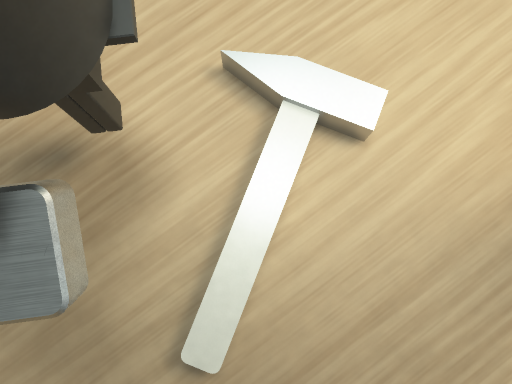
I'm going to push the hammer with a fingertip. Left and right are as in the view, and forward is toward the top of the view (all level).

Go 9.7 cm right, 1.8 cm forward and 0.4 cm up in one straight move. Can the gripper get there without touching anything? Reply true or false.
true
